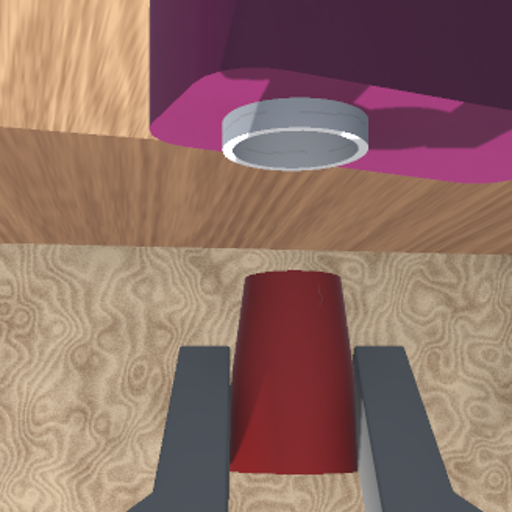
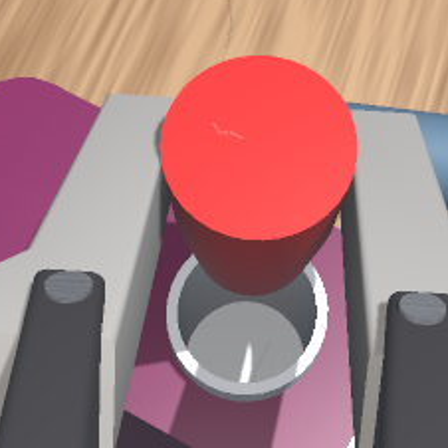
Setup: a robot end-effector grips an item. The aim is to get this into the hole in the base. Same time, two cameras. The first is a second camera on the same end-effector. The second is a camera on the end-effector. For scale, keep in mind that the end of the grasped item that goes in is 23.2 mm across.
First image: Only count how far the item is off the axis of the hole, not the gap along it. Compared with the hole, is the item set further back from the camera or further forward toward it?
Further back
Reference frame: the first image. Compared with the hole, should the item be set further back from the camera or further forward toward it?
Further forward
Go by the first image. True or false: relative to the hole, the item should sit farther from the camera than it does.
False
